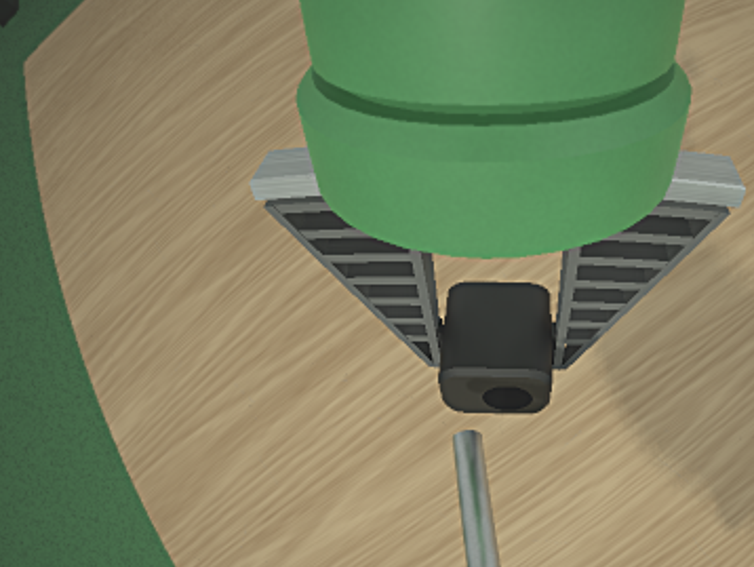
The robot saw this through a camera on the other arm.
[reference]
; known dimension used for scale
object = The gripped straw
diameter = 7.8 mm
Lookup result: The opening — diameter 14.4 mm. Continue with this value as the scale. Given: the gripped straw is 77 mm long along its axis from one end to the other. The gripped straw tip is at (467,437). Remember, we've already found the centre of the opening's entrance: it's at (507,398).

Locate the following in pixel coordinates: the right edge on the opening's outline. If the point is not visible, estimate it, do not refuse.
(532,399)

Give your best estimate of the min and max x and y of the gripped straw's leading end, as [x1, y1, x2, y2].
[451, 430, 482, 445]

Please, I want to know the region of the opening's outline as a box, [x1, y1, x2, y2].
[482, 386, 532, 410]

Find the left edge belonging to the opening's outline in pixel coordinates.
(482,397)

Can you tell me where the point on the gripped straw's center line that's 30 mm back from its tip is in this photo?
(481,549)

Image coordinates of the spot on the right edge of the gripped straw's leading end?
(482,436)

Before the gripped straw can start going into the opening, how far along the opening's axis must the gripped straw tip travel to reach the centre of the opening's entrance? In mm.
17 mm

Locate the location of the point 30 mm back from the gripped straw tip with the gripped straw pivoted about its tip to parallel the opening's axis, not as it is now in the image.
(460,552)

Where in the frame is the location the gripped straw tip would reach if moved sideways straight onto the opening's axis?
(505,452)

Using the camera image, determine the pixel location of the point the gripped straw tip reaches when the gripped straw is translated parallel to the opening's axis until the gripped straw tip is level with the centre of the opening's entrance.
(470,381)

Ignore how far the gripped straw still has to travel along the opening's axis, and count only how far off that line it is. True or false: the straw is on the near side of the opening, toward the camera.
True

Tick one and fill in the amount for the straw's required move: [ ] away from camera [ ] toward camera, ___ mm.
Away from camera, 9 mm

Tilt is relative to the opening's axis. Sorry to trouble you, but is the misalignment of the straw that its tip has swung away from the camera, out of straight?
Yes
